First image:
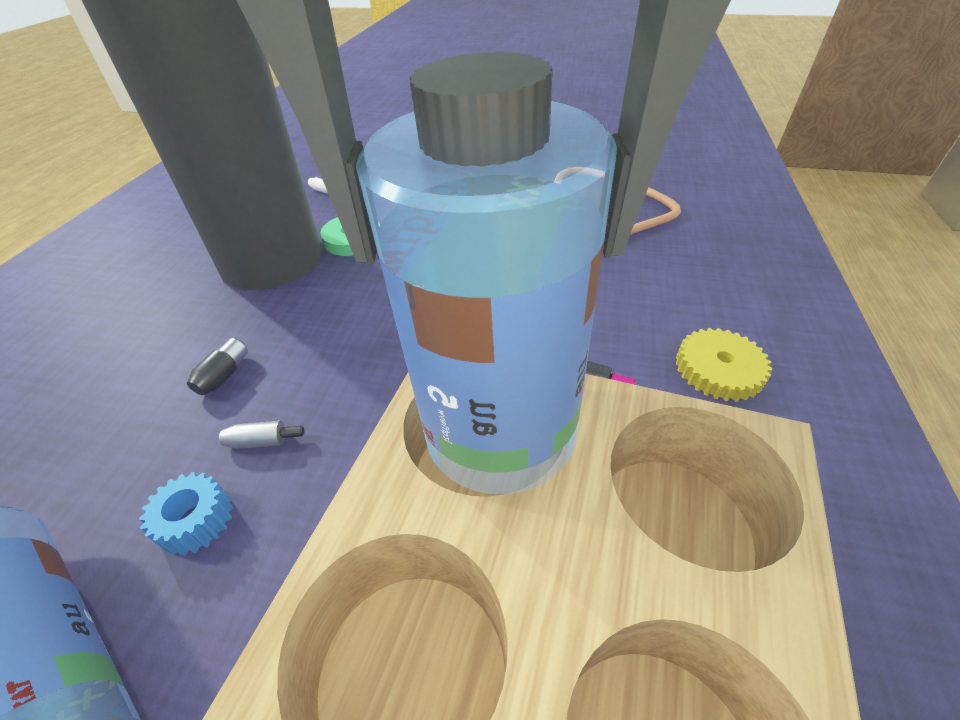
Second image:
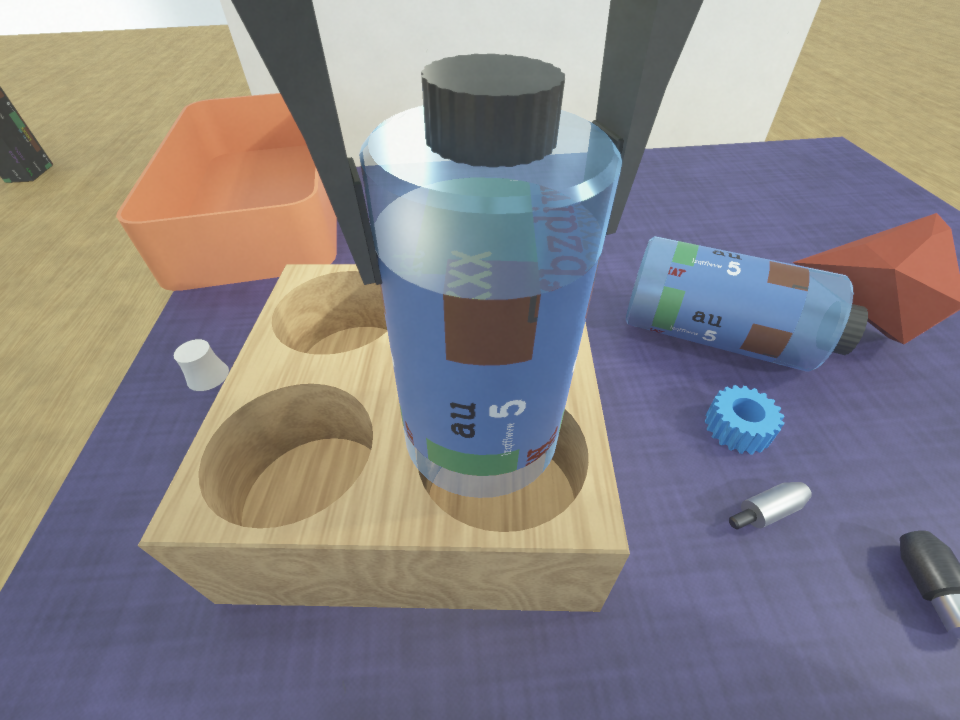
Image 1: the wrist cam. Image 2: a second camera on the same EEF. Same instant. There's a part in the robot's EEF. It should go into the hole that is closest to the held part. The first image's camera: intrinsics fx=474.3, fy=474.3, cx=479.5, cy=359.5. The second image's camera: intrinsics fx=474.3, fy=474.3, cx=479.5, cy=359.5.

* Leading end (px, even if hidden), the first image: [500, 428]
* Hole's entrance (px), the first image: [484, 421]
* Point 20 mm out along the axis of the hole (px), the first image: [483, 386]
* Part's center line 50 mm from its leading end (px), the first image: [494, 324]
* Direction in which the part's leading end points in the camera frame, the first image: [0.06, 0.69, 0.72]
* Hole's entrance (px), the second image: [502, 449]
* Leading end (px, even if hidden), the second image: [481, 431]
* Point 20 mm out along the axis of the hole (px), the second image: [502, 414]
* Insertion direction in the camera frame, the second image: [0.02, 0.69, 0.72]
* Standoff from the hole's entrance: 4 mm
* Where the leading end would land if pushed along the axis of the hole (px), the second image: [481, 438]
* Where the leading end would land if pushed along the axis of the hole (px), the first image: [500, 435]
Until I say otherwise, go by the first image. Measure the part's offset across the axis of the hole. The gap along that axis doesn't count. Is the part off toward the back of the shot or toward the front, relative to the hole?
Toward the front
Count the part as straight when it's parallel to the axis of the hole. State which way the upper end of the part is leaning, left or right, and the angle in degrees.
Left, 2 degrees
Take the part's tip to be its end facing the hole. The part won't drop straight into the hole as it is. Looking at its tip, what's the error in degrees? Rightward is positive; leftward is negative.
+2°
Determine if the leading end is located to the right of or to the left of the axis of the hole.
Right
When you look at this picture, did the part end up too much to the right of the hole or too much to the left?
right
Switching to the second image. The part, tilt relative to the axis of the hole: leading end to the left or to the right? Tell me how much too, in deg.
Left, 2°
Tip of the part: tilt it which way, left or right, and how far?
2° to the right
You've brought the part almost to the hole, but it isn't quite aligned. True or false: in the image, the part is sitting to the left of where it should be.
True
